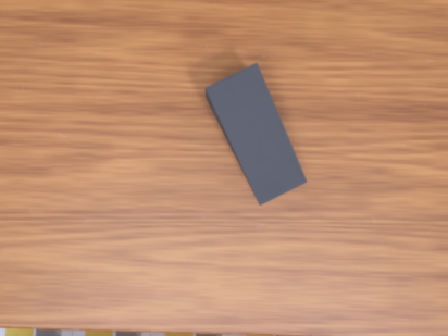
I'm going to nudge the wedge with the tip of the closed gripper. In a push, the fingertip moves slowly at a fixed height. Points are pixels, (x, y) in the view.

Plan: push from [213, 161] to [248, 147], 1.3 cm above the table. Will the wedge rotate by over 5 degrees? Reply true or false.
true

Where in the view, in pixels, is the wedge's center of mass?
[249, 121]

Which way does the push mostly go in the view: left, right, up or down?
right
